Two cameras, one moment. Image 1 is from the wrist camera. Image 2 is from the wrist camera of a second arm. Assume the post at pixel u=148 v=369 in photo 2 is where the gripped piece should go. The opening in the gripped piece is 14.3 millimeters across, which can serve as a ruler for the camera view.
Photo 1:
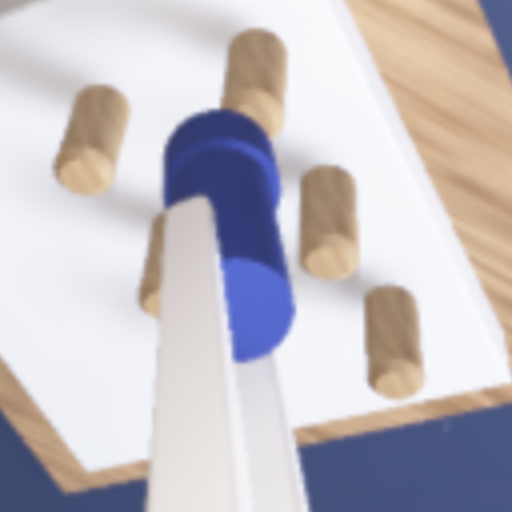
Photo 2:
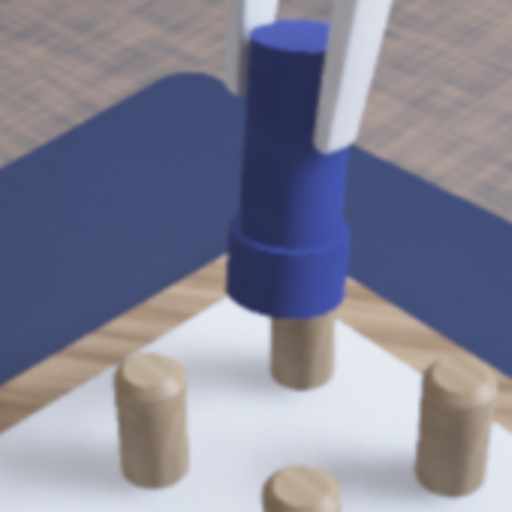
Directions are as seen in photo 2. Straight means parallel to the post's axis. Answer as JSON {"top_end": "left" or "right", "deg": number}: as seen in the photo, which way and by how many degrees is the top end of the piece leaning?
{"top_end": "right", "deg": 4.6}
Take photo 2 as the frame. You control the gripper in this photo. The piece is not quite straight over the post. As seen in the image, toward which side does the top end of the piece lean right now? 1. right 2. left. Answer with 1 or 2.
1
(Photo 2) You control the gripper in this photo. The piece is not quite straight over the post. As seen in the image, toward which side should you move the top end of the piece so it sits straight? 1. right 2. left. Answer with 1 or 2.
2
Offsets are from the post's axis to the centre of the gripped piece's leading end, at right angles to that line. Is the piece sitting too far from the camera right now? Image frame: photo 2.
Yes
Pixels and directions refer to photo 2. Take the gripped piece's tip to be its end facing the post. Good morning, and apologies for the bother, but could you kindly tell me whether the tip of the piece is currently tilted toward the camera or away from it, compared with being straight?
Toward
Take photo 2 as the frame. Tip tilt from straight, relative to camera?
13.2° toward the camera.
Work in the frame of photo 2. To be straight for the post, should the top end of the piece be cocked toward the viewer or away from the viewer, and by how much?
Toward the viewer, 13.2°
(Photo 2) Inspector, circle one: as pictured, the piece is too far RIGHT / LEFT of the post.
Right
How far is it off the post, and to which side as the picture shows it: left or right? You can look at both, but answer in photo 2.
25.4 mm to the right
